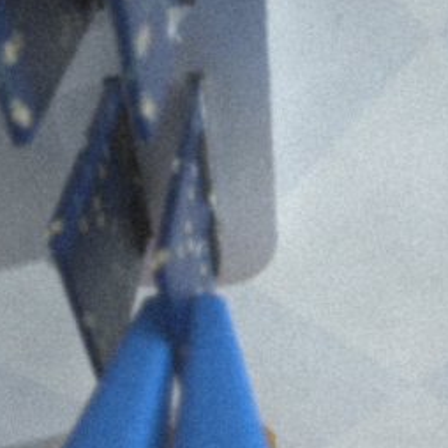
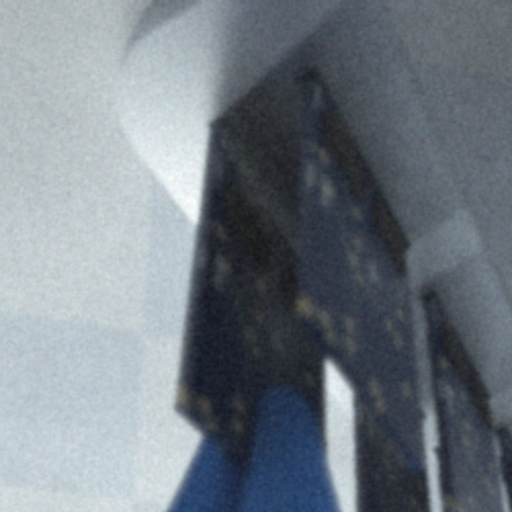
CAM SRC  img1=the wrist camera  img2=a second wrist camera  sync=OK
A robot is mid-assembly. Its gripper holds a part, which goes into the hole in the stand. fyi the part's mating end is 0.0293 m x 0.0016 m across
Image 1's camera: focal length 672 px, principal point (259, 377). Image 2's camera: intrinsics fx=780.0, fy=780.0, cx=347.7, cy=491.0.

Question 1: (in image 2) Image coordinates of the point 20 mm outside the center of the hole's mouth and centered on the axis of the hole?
(272, 308)
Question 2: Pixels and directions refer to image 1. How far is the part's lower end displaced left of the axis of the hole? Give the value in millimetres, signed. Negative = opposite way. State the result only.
-1
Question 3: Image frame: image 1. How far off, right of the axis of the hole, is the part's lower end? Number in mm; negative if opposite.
1
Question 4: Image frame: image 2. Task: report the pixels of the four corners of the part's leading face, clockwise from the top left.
(209, 126), (219, 121), (325, 277), (316, 281)
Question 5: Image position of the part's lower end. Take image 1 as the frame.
(208, 163)
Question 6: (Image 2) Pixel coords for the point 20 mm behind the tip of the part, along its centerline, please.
(268, 308)
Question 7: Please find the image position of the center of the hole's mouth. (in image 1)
(205, 161)
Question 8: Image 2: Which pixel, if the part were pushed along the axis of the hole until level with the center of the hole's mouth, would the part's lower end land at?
(272, 208)
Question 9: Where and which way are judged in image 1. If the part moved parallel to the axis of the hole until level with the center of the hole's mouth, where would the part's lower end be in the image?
(208, 163)
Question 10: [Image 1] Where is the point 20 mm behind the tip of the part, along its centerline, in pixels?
(197, 232)
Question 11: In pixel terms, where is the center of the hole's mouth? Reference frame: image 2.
(276, 208)
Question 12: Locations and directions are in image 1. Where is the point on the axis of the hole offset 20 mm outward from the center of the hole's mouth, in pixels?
(194, 230)
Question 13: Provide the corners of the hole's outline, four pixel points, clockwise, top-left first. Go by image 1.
(184, 72), (203, 71), (222, 235), (207, 235)
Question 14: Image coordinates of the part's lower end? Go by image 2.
(272, 209)
